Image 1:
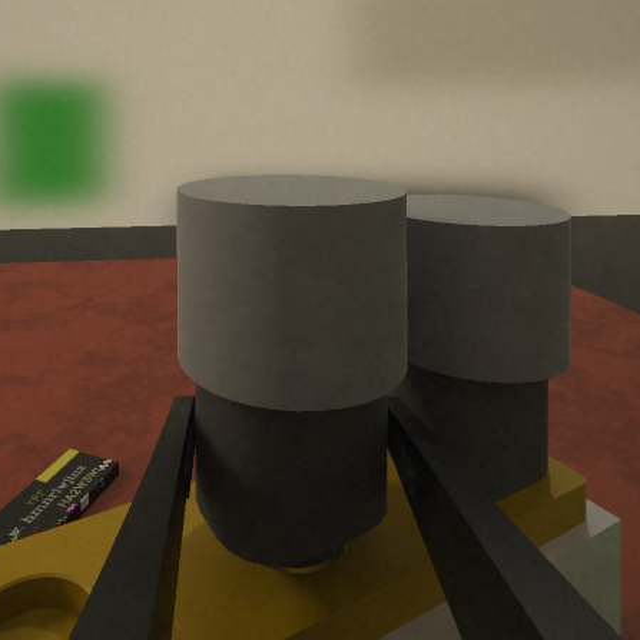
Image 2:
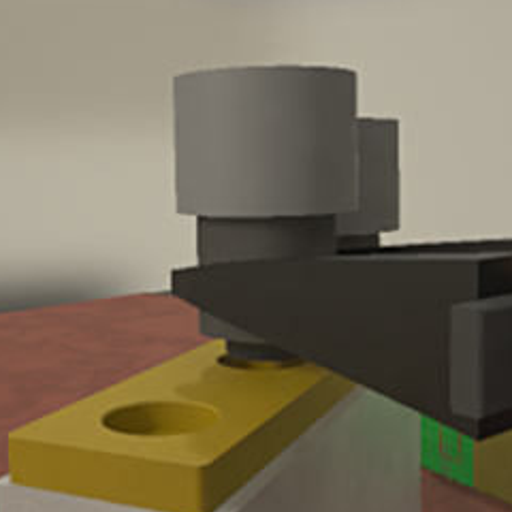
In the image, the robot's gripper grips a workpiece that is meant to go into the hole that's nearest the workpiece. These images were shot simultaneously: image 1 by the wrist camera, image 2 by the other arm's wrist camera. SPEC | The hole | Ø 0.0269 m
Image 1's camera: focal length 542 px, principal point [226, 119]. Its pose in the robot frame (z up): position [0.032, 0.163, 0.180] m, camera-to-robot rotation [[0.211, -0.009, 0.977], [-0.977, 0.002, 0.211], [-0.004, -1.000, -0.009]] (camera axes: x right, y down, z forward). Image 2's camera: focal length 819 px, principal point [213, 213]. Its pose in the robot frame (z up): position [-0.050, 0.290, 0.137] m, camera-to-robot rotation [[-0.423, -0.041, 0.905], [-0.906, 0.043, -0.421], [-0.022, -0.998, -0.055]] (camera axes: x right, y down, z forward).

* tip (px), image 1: [290, 524]
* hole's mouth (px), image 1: [290, 525]
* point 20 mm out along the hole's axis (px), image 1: [290, 443]
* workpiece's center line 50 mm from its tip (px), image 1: [289, 313]
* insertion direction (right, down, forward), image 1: [0.00, 1.00, 0.01]
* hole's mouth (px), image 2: [262, 358]
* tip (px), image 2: [269, 351]
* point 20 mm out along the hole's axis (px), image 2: [261, 292]
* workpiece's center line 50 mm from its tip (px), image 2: [266, 180]
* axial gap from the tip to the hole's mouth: 3.0 mm
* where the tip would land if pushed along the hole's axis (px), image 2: [269, 361]
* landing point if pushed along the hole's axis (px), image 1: [290, 537]
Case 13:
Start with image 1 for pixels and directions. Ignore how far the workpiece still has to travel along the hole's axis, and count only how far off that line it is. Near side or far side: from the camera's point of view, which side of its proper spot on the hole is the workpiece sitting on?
Near side
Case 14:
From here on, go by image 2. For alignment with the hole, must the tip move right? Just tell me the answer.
no
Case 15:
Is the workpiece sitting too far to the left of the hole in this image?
No
